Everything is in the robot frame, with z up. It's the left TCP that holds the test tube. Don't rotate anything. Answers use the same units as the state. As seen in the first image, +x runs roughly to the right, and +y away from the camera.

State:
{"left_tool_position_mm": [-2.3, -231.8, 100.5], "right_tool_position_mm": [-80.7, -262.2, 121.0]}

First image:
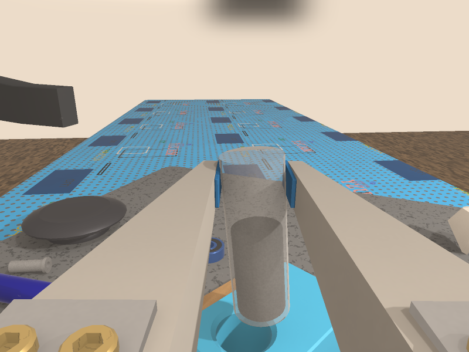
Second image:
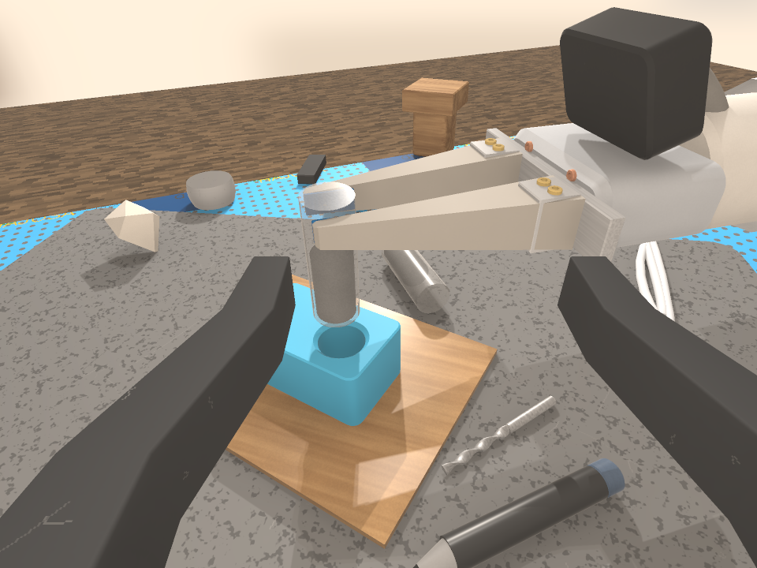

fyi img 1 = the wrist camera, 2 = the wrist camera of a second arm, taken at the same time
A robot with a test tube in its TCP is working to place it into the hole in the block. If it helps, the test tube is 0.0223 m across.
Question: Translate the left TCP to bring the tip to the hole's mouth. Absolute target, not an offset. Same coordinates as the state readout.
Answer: [-9.3, -232.7, 90.0]
